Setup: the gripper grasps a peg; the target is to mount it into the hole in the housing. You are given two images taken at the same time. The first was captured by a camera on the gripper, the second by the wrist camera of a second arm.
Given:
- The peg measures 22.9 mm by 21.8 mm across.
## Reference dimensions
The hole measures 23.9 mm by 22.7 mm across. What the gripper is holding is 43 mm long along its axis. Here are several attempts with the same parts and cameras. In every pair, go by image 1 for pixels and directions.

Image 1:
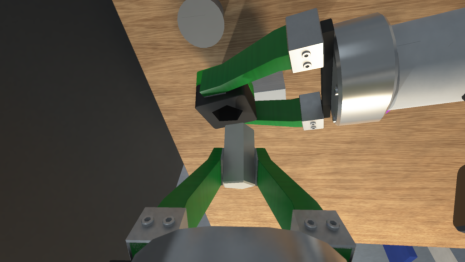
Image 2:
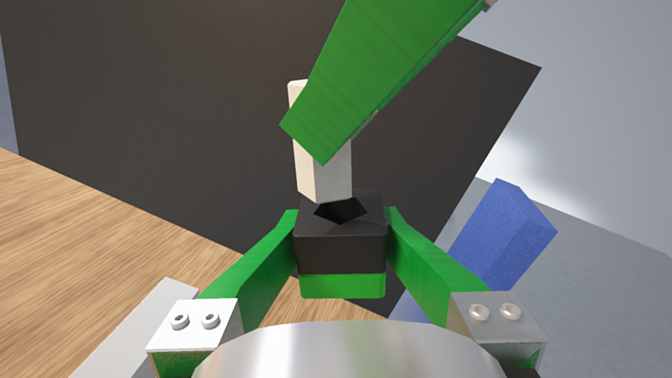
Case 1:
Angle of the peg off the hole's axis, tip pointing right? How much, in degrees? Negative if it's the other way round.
4

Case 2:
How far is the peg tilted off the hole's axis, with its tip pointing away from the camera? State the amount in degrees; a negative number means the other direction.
-1

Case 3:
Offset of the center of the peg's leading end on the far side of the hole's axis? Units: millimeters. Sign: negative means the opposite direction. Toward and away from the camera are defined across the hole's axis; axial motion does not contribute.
2.5

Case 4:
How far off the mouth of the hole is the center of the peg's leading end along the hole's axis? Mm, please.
12.0 mm

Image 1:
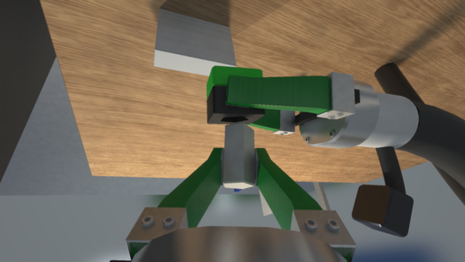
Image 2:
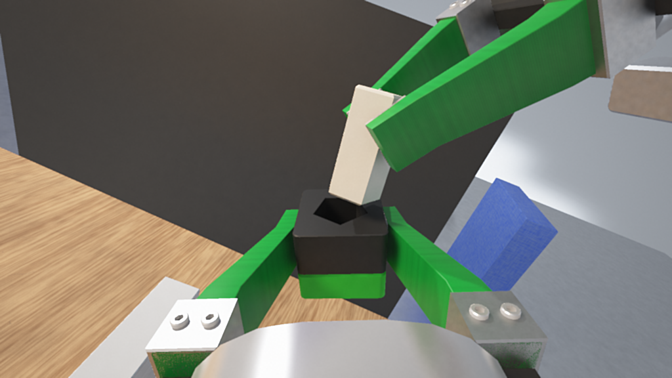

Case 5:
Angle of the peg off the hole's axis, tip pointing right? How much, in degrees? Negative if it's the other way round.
3

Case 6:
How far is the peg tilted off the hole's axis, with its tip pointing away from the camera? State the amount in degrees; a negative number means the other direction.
18

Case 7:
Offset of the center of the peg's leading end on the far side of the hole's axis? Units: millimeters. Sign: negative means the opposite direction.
-4.5

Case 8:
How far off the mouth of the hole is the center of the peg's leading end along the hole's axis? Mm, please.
8.2 mm

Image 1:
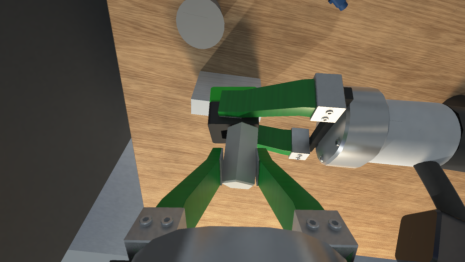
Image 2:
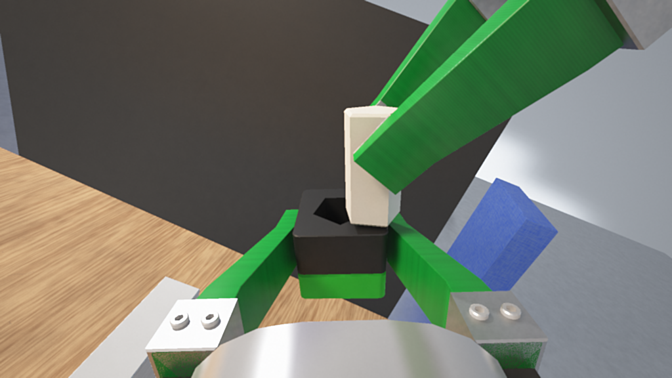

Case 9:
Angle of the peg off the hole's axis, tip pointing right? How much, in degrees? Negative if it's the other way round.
5

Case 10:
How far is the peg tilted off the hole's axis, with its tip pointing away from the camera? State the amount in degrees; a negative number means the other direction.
0

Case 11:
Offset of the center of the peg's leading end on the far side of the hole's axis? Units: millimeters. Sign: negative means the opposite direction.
-13.2

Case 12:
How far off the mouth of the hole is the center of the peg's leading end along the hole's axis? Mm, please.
1.3 mm

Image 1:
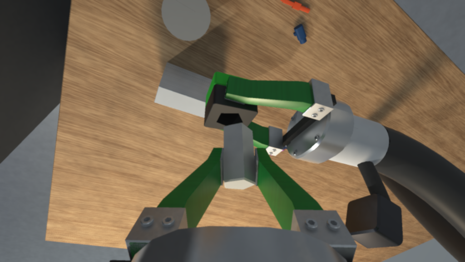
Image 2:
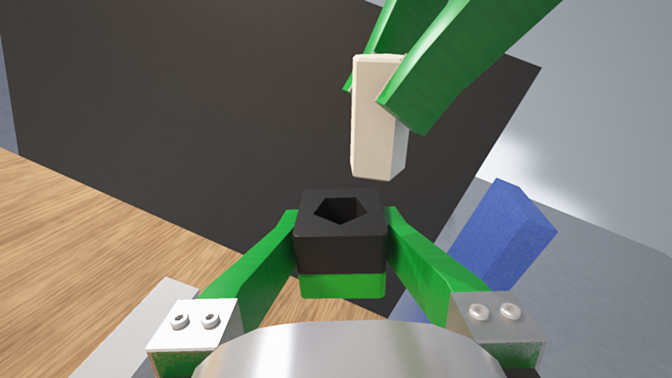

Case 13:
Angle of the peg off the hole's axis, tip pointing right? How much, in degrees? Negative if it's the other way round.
-1

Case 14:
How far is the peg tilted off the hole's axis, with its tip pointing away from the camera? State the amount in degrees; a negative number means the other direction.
2

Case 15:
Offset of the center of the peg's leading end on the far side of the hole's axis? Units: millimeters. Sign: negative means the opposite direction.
-13.8

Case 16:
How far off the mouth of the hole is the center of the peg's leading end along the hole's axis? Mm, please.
18.7 mm
